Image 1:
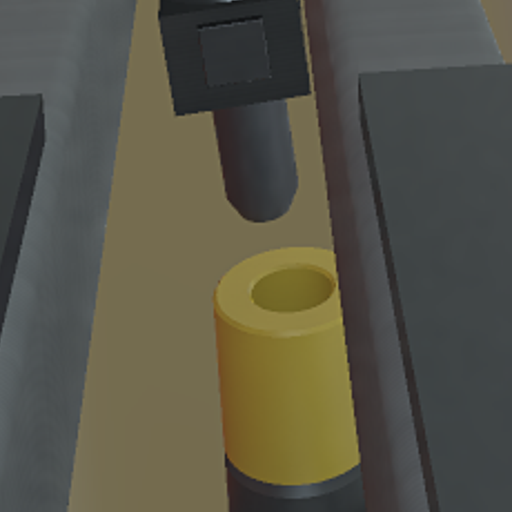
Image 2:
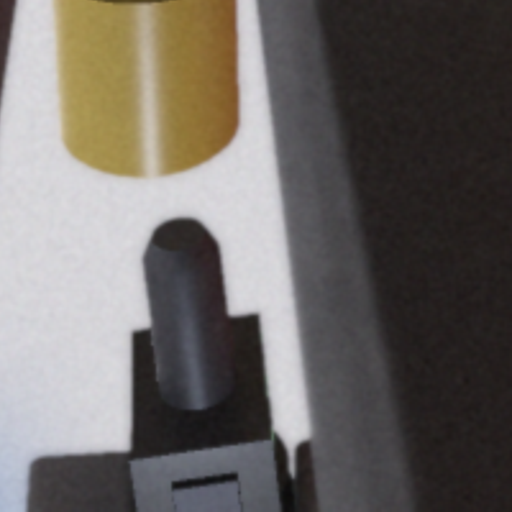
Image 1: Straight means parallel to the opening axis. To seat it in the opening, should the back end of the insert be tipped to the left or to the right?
right

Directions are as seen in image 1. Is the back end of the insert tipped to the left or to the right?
left

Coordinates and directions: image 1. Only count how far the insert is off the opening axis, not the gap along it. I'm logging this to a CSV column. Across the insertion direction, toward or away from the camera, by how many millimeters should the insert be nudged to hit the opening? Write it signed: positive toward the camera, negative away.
-1.8

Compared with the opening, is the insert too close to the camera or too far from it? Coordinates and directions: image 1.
Too close

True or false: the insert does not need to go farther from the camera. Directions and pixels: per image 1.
False

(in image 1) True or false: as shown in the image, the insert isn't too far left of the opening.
False

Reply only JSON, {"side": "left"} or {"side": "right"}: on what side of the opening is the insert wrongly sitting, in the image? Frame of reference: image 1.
{"side": "left"}

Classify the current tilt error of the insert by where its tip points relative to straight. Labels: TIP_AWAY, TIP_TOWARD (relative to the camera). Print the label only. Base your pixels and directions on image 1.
TIP_AWAY

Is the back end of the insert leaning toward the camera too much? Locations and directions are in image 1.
Yes

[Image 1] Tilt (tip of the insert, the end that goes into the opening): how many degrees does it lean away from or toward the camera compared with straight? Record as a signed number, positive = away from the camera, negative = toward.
1.8°
